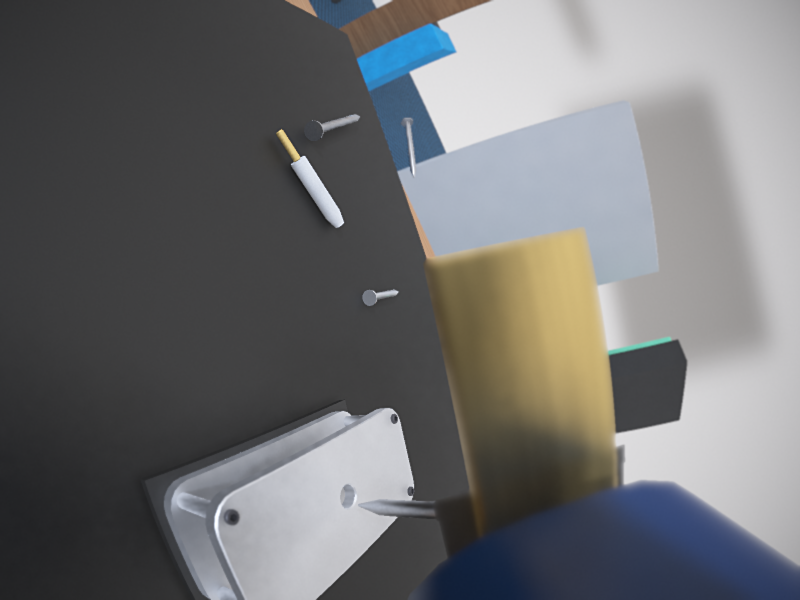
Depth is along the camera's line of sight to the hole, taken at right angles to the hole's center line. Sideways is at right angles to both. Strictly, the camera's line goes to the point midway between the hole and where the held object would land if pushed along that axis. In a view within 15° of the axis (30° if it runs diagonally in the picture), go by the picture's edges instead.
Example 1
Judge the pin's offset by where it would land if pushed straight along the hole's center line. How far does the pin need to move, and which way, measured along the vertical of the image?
2.6 mm toward the top
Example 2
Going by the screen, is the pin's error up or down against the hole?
The error is down on the screen.
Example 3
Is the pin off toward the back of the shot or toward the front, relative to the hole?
Toward the front
